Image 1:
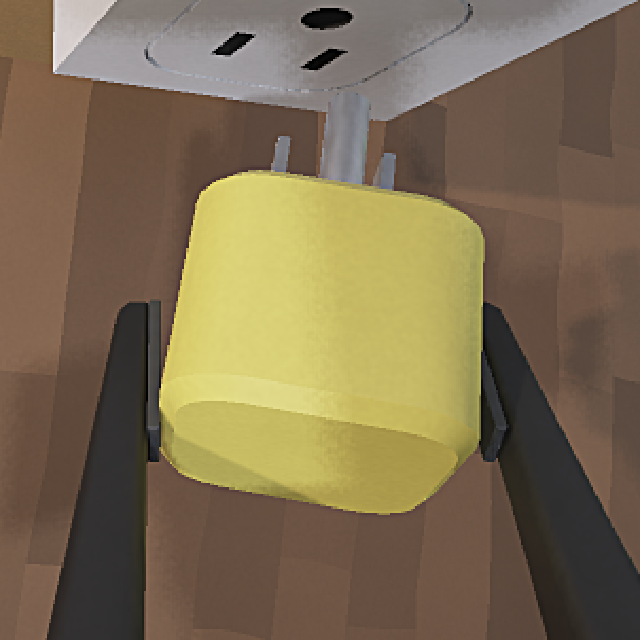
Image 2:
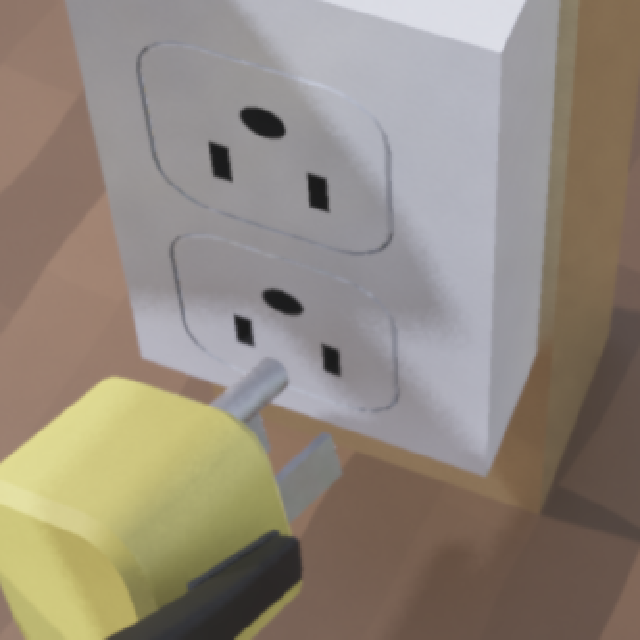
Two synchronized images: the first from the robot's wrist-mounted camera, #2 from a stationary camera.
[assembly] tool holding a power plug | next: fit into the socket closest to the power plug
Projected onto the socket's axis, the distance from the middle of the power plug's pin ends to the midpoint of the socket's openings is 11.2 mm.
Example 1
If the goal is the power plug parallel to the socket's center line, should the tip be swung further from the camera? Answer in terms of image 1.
no

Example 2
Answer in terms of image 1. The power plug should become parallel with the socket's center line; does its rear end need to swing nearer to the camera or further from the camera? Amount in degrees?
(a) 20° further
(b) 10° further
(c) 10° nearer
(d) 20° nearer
a

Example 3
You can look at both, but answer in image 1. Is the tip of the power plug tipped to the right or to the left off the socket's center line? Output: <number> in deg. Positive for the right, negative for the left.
+7

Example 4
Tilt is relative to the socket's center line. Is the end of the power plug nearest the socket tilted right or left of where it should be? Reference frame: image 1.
right

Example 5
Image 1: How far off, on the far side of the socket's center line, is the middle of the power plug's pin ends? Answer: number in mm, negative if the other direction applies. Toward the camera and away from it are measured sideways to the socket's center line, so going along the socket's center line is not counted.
+2.8

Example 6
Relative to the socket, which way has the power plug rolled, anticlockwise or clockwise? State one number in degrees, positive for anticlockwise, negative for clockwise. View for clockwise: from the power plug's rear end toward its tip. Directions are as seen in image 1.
+23

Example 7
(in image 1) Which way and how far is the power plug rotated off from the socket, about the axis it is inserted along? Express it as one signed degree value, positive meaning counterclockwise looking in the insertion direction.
+23°

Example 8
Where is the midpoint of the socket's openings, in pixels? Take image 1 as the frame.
(300, 37)

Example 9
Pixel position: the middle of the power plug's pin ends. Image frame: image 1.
(340, 132)

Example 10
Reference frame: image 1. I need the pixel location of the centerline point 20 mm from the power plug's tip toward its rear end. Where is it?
(323, 279)

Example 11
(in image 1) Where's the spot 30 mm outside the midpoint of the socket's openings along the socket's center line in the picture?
(307, 287)

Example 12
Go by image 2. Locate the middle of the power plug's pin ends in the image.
(288, 408)

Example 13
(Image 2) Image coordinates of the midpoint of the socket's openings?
(285, 325)

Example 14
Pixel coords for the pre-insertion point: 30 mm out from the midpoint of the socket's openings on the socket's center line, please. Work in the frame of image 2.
(191, 519)

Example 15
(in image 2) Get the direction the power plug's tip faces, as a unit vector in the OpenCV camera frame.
[0.63, -0.49, 0.60]

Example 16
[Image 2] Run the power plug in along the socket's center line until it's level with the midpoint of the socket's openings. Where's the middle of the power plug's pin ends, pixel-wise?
(321, 338)

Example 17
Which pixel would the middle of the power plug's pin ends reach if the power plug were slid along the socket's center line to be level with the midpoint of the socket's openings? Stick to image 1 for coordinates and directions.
(337, 44)

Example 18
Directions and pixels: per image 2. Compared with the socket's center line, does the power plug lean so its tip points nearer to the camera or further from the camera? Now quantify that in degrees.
9° further

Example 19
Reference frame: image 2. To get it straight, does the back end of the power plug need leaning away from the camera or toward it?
Away from the camera
